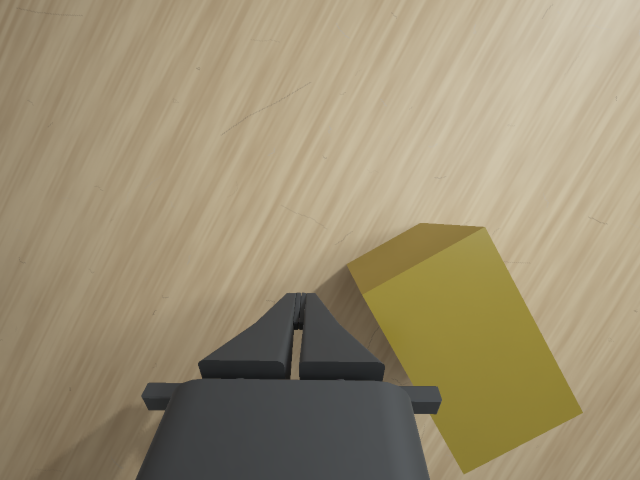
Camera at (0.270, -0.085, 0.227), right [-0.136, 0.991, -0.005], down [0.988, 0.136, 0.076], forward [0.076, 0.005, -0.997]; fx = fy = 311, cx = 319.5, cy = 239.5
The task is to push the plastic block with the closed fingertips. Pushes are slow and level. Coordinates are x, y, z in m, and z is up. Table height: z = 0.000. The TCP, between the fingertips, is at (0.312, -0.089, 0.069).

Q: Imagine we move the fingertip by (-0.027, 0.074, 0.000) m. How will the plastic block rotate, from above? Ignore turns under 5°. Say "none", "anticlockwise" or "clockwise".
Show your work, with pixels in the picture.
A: The push goes from (301, 295) to (452, 263).
In the picture, it goes mostly right.
The center of mass is at (437, 321). Projected to the push's height, it's at (454, 337).
The push's line passes above the center of mass.
Pushing right, above the center of mass, turns it clockwise.
Answer: clockwise

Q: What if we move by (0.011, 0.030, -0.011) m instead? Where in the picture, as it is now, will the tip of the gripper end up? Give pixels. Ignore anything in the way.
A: (353, 317)

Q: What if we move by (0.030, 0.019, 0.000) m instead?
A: (328, 357)

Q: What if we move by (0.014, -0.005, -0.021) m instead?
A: (291, 308)
